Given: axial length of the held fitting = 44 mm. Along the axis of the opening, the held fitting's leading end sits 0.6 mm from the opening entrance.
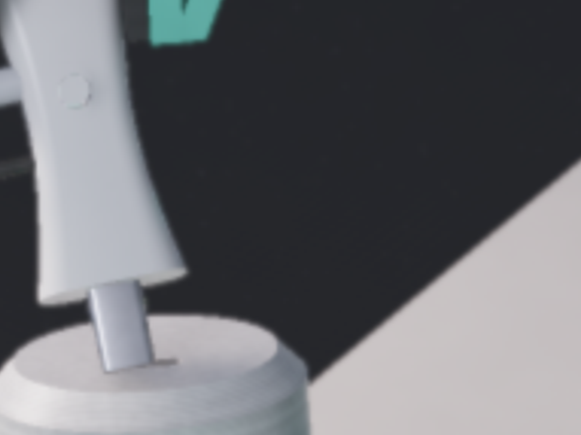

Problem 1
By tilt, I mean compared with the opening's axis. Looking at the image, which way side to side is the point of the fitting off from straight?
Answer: Right
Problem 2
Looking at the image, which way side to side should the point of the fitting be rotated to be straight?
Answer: Left
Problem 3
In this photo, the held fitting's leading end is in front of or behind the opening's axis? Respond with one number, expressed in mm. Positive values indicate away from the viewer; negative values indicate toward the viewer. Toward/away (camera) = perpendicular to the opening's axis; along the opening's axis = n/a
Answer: -3
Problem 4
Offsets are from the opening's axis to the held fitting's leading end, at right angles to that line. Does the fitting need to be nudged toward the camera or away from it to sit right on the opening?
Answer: Away from it
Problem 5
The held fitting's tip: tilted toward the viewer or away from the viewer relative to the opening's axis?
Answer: toward
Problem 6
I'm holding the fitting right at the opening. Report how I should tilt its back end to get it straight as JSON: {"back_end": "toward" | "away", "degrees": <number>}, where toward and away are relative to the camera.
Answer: {"back_end": "toward", "degrees": 23}
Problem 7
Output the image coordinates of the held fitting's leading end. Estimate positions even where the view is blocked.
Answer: (129, 368)
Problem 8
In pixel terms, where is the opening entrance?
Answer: (152, 363)
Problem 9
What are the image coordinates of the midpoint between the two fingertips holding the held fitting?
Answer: (61, 20)
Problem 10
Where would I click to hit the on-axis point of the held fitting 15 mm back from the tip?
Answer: (88, 158)
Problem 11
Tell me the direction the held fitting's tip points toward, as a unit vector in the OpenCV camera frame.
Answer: [0.20, 0.90, -0.38]
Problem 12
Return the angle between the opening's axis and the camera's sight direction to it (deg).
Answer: 74
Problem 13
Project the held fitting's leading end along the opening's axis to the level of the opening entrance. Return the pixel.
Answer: (129, 376)
